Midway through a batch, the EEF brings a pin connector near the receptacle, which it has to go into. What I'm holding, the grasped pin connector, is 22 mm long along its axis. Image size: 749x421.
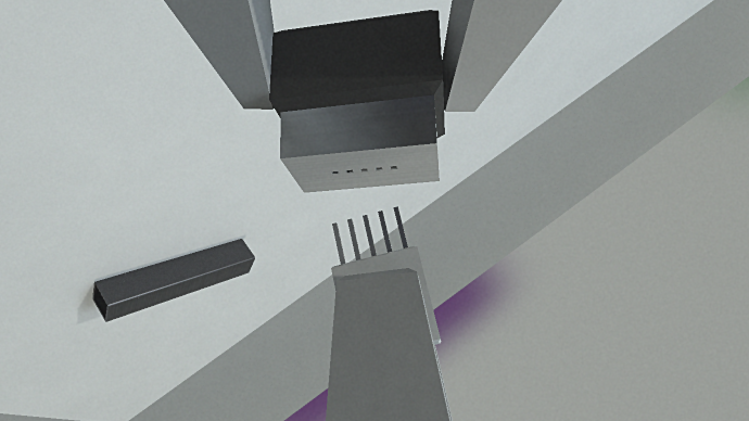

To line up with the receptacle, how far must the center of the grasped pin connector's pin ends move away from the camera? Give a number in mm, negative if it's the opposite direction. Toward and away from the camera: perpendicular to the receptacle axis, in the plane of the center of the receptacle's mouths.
+4
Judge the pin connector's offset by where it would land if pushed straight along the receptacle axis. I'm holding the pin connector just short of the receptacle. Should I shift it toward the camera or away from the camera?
I should shift it away from the camera.
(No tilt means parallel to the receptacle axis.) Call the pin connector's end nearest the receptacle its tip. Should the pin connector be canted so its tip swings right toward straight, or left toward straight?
Right
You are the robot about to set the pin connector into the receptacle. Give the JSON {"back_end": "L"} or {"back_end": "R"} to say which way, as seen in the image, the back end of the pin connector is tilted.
{"back_end": "R"}
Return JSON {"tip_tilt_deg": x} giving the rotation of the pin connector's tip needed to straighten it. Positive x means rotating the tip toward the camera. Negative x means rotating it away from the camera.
{"tip_tilt_deg": 1.7}
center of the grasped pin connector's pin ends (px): (365, 215)
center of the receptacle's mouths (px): (364, 170)
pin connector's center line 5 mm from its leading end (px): (371, 244)
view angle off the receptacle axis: 65.9 degrees
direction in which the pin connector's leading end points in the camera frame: [-0.20, -0.94, 0.26]
